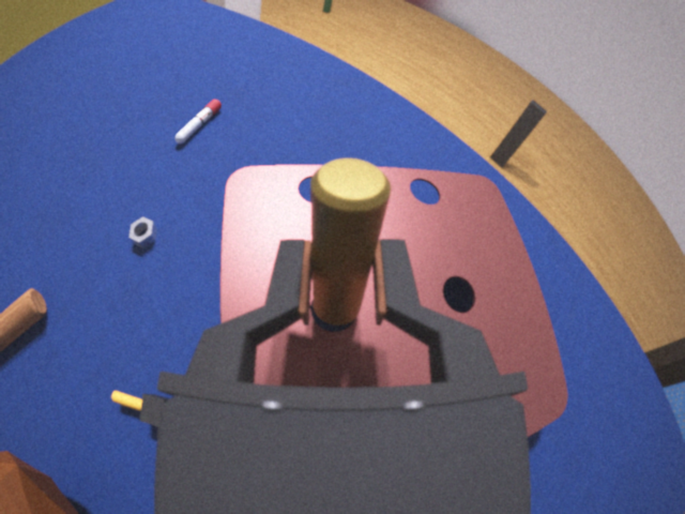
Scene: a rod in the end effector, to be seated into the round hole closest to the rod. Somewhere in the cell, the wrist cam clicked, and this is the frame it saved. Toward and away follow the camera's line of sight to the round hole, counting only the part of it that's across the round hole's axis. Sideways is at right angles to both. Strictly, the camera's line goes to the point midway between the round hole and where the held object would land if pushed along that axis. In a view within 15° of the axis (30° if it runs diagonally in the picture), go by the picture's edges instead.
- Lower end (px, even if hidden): [336, 305]
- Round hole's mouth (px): [333, 309]
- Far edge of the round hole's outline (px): [344, 290]
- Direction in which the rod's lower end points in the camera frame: [-0.07, 0.60, 0.80]
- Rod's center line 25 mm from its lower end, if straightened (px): [348, 284]
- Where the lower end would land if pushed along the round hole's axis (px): [335, 307]

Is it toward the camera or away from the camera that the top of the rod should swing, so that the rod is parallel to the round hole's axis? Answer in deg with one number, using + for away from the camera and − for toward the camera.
-6

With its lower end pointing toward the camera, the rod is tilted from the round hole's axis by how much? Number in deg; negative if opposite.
6

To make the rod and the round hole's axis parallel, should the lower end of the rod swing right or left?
Left

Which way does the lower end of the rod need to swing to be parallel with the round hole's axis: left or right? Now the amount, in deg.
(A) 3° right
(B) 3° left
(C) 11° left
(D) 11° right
C

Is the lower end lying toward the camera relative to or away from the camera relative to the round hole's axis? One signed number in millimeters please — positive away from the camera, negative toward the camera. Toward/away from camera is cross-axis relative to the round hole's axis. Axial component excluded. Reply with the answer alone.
1.1

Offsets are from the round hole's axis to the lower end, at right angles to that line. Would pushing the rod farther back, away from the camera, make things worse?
Yes
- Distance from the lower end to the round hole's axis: 1.1 mm
